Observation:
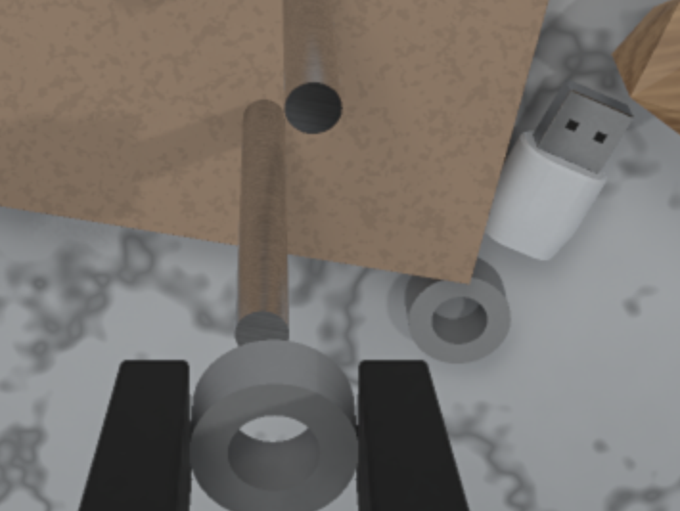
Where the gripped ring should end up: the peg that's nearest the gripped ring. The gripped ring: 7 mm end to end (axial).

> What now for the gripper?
Shift the gripped ring 1.4 mm left and 5.6 mm away from the camera. Then slide it straight on.

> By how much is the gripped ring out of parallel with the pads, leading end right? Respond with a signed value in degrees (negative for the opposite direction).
-1
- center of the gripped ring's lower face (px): (273, 405)
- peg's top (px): (262, 334)
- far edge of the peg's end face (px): (261, 357)
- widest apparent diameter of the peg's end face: 55 px
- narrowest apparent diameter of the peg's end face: 46 px
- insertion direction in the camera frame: [0.00, -0.32, 0.95]
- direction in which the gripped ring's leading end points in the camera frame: [-0.01, -0.34, 0.94]

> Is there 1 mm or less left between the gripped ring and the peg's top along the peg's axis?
no
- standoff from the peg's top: 20.3 mm
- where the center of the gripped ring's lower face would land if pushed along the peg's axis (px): (273, 296)
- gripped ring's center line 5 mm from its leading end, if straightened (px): (273, 437)
